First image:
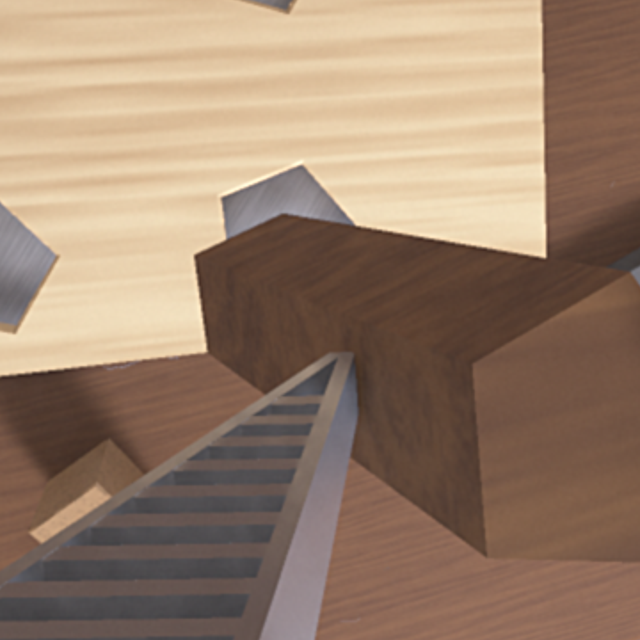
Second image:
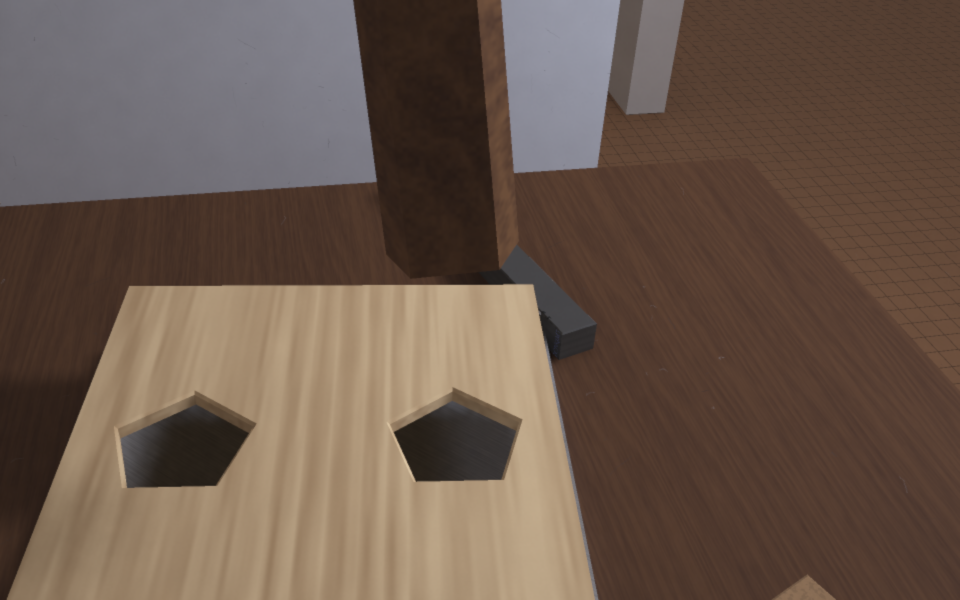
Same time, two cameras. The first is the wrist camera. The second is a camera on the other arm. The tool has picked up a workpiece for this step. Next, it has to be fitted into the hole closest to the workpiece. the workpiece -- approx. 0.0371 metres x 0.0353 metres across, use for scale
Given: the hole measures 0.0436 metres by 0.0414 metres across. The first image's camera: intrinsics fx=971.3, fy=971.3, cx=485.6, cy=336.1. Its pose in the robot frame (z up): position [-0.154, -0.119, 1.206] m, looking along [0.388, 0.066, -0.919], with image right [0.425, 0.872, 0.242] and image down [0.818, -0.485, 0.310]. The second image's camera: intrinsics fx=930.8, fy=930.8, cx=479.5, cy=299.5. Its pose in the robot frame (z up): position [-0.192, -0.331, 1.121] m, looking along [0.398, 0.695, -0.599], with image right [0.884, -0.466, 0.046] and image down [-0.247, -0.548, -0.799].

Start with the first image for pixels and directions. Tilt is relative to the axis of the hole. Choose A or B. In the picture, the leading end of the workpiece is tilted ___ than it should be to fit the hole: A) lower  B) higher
A
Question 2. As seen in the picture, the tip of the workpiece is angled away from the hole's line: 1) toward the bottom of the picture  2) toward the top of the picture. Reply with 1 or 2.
1
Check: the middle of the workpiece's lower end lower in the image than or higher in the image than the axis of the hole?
Higher
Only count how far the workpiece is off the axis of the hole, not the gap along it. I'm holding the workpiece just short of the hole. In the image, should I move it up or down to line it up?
down
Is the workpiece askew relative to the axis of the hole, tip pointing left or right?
Left
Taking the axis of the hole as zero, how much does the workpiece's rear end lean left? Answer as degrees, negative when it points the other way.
-15
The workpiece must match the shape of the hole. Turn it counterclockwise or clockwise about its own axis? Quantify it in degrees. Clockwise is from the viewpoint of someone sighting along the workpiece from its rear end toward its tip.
1° counterclockwise
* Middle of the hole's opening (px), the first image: (286, 235)
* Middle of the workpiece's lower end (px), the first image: (267, 294)
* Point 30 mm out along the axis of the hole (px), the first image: (292, 257)
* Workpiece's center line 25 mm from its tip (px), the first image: (301, 308)
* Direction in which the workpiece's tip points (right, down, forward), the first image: [-0.49, -0.16, 0.86]
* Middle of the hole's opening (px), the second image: (455, 436)
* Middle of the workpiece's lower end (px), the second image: (453, 254)
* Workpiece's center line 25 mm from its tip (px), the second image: (444, 164)
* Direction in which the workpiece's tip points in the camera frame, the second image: [0.09, 0.92, 0.37]
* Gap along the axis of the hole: 77.9 mm
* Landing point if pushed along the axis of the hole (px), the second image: (446, 454)
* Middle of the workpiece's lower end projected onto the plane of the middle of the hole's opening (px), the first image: (258, 226)
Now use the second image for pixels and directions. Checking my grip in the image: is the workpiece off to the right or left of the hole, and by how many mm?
Left, 2.9 mm
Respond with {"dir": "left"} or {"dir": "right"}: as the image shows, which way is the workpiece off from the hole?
{"dir": "left"}
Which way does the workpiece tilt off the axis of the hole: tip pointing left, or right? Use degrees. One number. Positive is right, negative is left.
8
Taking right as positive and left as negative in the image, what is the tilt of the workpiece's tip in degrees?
8°
